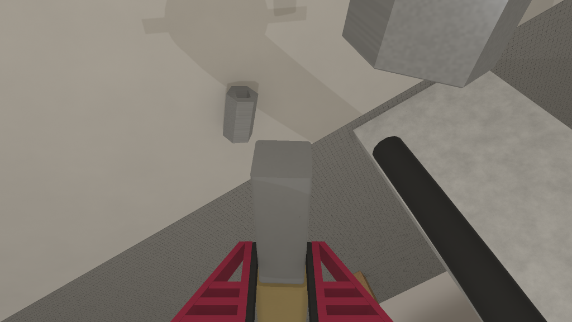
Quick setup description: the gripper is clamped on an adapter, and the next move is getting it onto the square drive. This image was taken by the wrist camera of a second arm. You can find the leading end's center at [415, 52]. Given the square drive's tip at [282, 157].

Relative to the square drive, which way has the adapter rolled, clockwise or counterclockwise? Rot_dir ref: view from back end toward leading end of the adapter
counterclockwise
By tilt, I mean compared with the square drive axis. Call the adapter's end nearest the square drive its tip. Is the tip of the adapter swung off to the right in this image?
No.
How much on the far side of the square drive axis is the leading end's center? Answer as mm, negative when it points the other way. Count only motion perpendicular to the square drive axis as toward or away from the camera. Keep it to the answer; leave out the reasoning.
16
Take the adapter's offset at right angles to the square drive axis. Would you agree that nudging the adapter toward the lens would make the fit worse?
No
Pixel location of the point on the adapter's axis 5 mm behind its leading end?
[424, 27]
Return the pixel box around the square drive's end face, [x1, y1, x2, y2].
[249, 139, 312, 178]
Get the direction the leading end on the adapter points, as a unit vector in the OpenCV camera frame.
[-0.11, 0.75, 0.65]
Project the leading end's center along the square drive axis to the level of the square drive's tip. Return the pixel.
[394, 130]
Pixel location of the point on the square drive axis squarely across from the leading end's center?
[282, 75]
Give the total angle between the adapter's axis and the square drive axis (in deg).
6.5 degrees
